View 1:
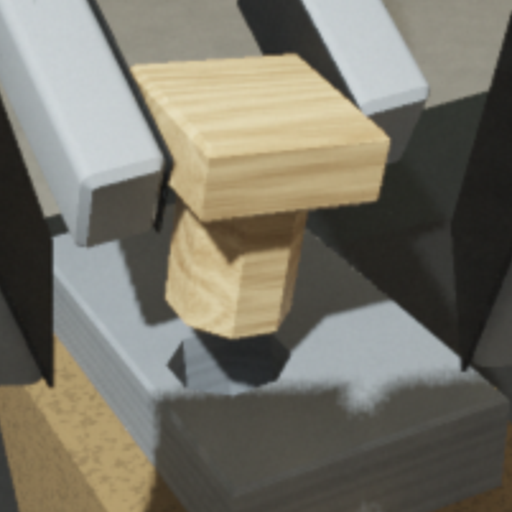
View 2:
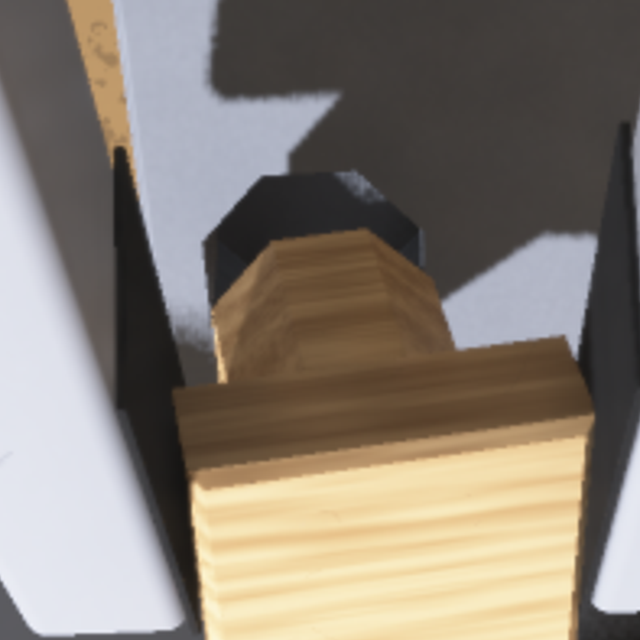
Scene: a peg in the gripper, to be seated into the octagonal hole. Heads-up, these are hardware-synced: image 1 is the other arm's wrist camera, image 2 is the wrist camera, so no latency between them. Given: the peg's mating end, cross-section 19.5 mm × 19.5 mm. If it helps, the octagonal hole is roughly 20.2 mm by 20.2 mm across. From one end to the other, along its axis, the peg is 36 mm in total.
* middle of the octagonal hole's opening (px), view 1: x=228, y=359
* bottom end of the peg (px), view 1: x=228, y=306
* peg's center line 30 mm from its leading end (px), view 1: x=252, y=135
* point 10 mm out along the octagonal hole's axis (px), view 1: x=225, y=308
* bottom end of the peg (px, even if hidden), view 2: x=323, y=329
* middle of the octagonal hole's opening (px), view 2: x=315, y=280
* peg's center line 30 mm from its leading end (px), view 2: x=385, y=555
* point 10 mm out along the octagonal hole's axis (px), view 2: x=314, y=336
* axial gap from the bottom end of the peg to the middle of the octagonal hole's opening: 10 mm
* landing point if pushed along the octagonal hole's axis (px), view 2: x=323, y=273
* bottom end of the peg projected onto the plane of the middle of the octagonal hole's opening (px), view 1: x=231, y=356

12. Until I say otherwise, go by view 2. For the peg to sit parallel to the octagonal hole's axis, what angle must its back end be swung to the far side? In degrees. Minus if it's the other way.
-5

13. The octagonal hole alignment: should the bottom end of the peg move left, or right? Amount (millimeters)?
left, 1 mm

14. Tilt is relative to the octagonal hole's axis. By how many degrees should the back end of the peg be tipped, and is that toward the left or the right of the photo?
10°, toward the left.

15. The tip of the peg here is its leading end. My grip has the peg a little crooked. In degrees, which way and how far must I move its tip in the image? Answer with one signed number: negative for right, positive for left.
-10°
